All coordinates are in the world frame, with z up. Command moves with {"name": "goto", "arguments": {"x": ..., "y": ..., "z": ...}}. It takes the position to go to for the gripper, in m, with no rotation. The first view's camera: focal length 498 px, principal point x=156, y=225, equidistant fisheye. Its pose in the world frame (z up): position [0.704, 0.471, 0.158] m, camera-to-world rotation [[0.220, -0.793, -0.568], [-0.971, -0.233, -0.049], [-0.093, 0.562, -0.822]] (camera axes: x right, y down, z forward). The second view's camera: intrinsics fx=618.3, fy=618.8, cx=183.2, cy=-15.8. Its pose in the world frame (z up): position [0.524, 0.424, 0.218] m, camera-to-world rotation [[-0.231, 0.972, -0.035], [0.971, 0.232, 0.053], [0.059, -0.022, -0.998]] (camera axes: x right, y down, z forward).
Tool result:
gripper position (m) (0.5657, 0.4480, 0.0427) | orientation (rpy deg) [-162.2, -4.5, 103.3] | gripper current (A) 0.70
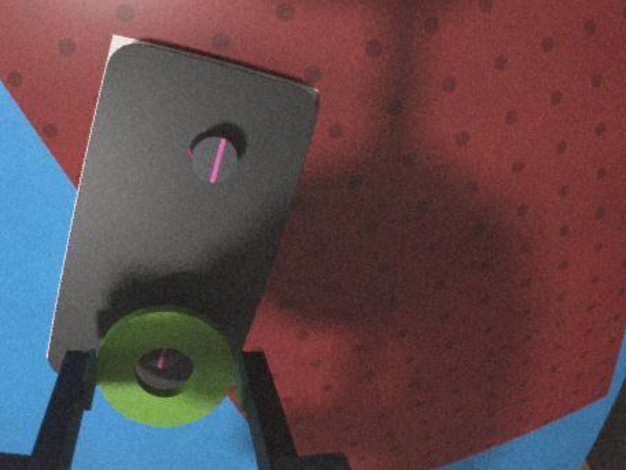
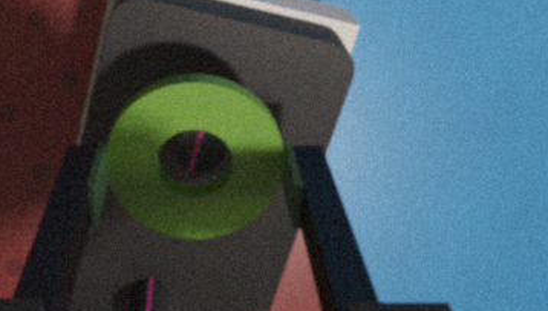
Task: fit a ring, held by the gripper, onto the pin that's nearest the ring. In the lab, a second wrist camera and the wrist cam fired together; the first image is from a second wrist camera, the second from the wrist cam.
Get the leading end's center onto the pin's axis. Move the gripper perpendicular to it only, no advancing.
{"name": "goto", "arguments": {"x": 0.5679, "y": 0.4502, "z": 0.0419}}
